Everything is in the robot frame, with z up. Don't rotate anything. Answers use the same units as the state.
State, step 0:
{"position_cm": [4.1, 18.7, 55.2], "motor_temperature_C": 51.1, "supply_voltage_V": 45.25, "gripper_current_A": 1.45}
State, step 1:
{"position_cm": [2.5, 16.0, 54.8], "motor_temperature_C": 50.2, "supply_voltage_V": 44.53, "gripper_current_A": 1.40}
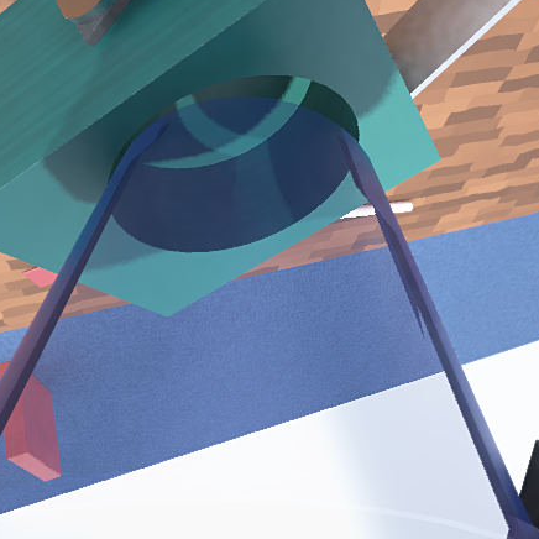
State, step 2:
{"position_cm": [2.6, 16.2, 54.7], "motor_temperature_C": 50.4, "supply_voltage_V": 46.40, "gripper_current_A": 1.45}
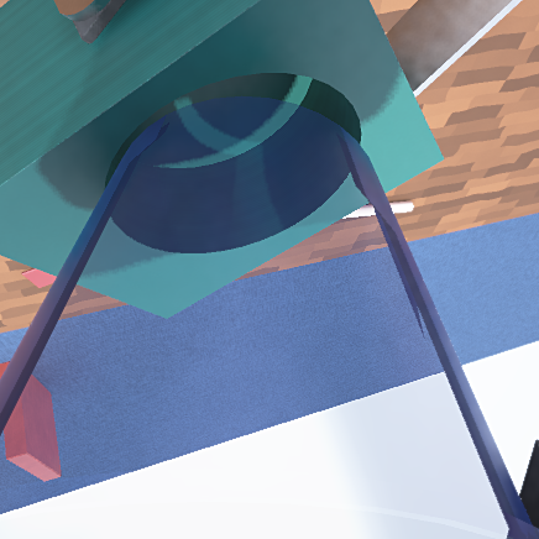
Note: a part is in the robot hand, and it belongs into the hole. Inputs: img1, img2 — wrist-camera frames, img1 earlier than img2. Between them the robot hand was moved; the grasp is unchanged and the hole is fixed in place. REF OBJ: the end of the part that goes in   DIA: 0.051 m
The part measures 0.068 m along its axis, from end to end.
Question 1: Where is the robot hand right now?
[2.6, 16.2, 54.7]
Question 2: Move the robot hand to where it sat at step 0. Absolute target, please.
[4.1, 18.7, 55.2]
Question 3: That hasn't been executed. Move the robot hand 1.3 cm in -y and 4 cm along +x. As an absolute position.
[6.6, 14.9, 54.7]
